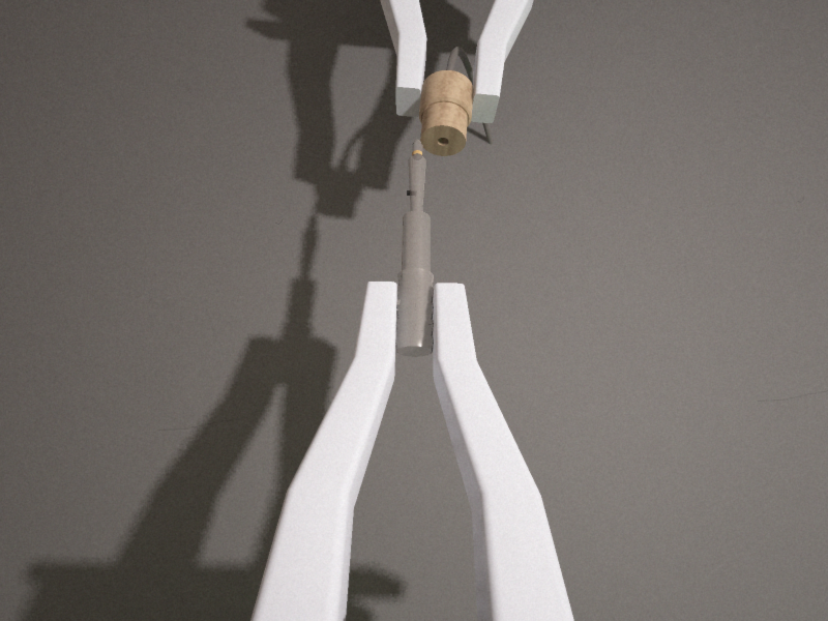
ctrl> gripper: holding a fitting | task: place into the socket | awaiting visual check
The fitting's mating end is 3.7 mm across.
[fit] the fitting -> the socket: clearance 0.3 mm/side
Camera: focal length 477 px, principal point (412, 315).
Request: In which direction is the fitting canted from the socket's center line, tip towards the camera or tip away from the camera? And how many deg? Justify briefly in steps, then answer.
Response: Tip at (417, 140)
50 mm back along its center line: (415, 262)
If it were straight, that would be at (403, 265)
The difference has a component of 3.6 px towards the camera
At about 1.3 px/mm, that's 3.6 / 1.3 = 2.8 mm
Its back end leans asin(2.8 / 50) = 3° that way, so its tip points away from the camera
=> away, 3 degrees
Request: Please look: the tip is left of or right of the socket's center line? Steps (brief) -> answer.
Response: Tip at (417, 140), socket at (443, 141)
Gap along the axis ≈ 0.5 mm
Pushed straight in, it lands at (417, 139)
Its miss has a component of 25.5 px left
Scale that way ≈ 2.76 px/mm
Offset = 25.5 / 2.76 = 9.2 mm
=> left
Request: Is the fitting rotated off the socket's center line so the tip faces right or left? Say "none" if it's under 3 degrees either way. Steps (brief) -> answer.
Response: Tip at (417, 140)
50 mm back along its center line: (415, 262)
If it were straight, that would be at (403, 265)
The difference has a component of 11.7 px right
At about 3.06 px/mm, that's 11.7 / 3.06 = 3.8 mm
Its back end leans asin(3.8 / 50) = 4° that way, so its tip points left
=> left
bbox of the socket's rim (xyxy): [437, 137, 448, 145]
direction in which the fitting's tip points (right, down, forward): [0.01, -0.93, 0.37]
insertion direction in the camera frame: [0.09, -0.94, 0.32]
